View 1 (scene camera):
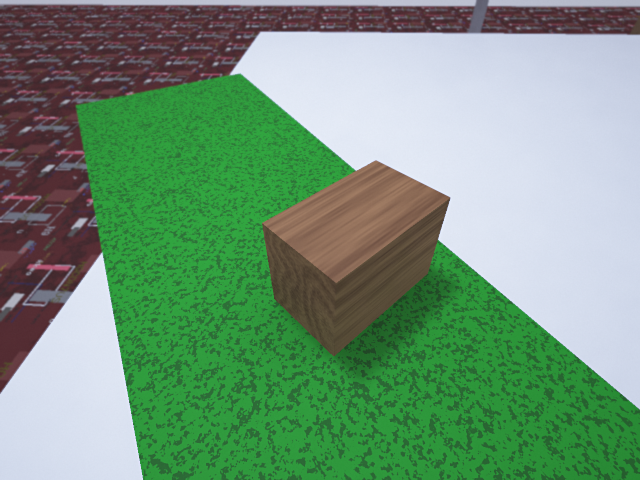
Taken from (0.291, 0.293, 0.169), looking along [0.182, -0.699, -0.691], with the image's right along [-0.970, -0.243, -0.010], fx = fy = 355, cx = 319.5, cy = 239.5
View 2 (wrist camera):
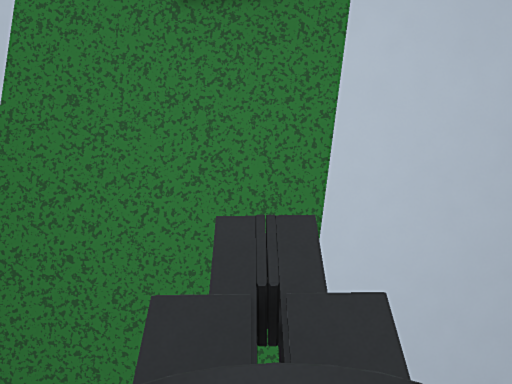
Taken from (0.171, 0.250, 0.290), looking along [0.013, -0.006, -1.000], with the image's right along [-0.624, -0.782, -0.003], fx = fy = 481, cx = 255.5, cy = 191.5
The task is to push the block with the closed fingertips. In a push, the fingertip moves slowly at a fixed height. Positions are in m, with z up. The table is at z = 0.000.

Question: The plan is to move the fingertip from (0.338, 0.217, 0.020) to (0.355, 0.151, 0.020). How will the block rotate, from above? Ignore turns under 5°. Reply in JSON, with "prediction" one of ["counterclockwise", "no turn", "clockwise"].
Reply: {"prediction": "clockwise"}
